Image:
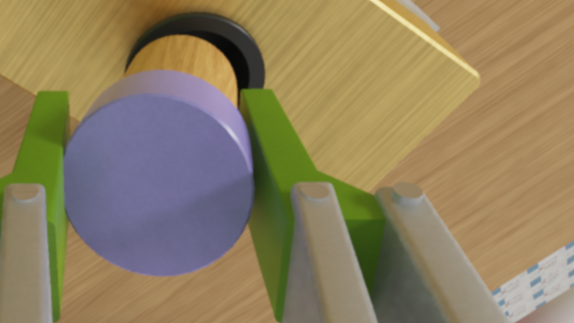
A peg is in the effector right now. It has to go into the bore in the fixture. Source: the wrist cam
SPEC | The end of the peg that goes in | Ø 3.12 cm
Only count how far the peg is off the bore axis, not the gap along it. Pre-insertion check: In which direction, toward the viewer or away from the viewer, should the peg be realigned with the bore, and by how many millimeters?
Away from the viewer, 2.1 mm
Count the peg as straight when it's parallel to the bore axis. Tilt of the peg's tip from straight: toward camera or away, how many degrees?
Away, 14°
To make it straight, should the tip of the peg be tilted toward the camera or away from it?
The tip should be tilted 14° toward the camera.
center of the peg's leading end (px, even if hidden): (180, 87)
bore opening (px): (194, 80)
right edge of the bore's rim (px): (249, 69)
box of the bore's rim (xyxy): [140, 30, 249, 127]
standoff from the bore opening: 6.4 mm
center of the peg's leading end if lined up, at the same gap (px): (197, 91)
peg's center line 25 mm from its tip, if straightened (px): (189, 134)
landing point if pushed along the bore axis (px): (178, 77)
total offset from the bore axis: 4.9 mm
